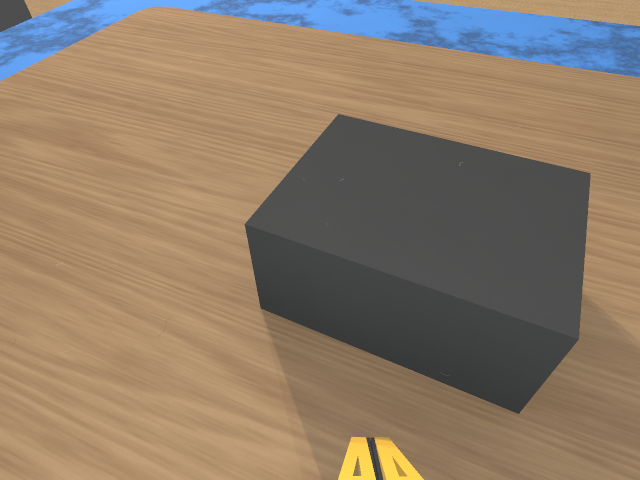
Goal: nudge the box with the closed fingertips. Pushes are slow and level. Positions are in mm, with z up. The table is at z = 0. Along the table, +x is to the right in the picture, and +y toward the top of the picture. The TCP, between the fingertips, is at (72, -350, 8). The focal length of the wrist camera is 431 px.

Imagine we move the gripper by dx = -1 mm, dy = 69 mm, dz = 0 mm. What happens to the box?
It slides, and turns clockwise by about 35° (seen from above).
